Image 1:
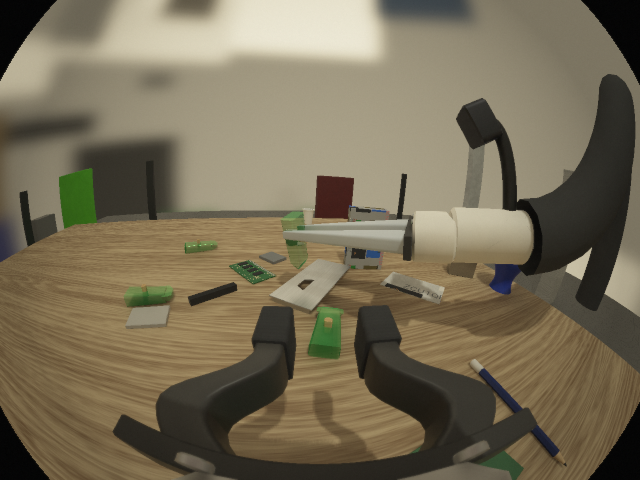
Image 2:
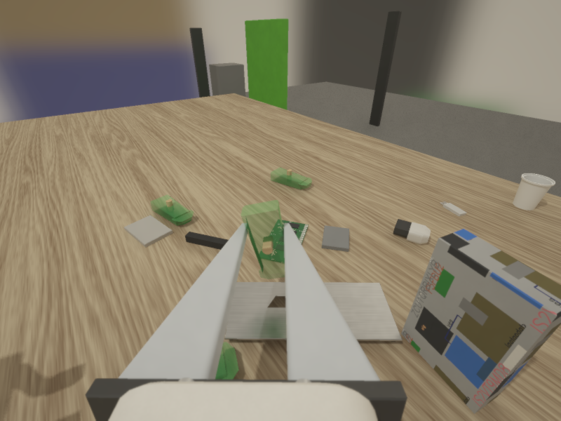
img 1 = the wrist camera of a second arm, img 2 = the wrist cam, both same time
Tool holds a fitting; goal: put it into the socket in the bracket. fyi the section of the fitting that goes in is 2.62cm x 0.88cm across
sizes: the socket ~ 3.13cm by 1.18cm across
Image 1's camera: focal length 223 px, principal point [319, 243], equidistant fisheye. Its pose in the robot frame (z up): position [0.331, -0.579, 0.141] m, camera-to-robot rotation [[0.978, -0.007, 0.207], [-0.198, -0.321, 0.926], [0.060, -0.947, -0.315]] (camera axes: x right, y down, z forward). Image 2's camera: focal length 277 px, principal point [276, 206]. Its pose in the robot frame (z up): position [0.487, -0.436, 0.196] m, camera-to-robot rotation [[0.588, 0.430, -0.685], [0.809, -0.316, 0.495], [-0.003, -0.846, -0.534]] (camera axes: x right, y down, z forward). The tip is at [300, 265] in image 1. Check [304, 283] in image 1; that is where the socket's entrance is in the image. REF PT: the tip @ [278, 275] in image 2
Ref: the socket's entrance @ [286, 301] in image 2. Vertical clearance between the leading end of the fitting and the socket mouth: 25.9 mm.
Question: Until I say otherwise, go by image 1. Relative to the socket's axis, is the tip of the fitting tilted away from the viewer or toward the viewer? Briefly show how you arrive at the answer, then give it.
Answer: If it were straight, the fitting would be seen about 66° from end-on
It's seen about 58° from end-on
Its top leans 66 - 58 = 8° toward the viewer, so its tip points away from the viewer
So: away

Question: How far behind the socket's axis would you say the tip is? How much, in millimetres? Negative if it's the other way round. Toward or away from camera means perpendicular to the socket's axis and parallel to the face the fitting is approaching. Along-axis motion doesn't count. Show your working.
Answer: Image 1: tip at [300, 265], socket at [304, 283]
Image 2: tip at [278, 275], socket at [286, 301]
Let g be the gap along the axis, d the offset away from image 1's camera, and s the offset to the right in image 1
s ≈ -6.4 mm
In image 1 it looks 20.8 mm out along the axis: 0.88 g + 0.48 d + 0.01 s = 20.8
In image 2 it looks -6.6 mm across the axis (right is positive): 0.86 d + 0.5 s = -6.6
Solving: g = 25.9 mm, d = -4.0 mm
So: -4.0

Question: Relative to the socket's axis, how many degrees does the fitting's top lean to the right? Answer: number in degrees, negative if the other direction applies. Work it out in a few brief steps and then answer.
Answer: Tip at [300, 265]
50 mm back along its center line: [293, 226]
If it were straight, that would be at [301, 223]
The difference has a component of 7.5 px to the left
At about 0.93 px/mm, that's 7.5 / 0.93 = 8.1 mm
Its top leans asin(8.1 / 50) = 9° that way, so its tip points to the right
So: -9

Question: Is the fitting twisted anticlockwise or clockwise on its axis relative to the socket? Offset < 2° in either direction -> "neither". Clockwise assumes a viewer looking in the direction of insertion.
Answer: neither
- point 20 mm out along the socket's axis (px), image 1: [305, 268]
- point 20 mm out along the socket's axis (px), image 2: [286, 284]
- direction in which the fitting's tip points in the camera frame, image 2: [0.21, 0.86, 0.46]
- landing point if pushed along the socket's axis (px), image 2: [278, 298]
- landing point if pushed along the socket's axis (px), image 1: [299, 285]

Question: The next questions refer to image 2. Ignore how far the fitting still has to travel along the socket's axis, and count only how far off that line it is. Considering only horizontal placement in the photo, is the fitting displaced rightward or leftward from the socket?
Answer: It's displaced leftward.
